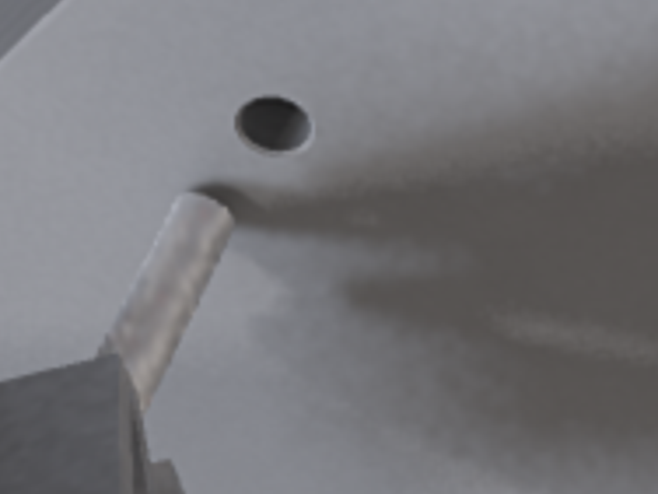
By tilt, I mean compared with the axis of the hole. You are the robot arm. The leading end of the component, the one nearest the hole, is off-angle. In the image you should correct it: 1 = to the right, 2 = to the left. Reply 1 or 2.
2
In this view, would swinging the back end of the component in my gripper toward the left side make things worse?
Yes
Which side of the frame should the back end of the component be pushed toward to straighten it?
Right
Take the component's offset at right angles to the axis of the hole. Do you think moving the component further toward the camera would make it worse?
No
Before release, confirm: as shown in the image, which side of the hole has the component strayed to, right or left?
Left
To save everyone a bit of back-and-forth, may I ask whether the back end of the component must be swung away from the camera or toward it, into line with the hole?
Toward
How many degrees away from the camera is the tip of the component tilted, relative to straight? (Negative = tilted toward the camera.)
-14°
